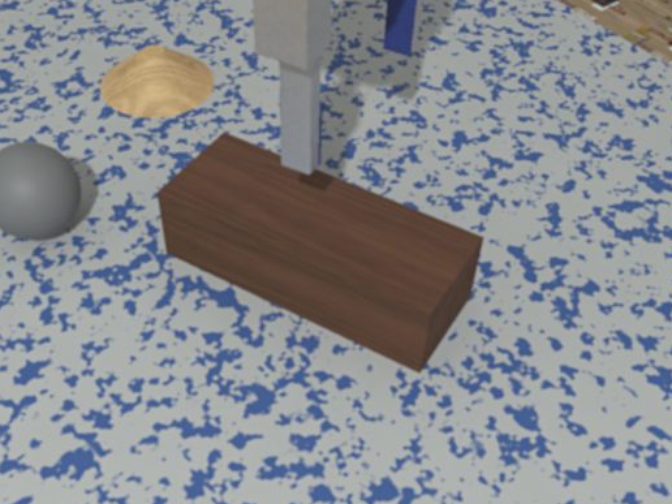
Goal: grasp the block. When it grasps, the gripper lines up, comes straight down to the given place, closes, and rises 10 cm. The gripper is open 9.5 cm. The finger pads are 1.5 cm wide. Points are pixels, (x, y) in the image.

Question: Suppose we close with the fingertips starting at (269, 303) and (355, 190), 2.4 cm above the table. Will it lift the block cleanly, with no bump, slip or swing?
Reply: Yes
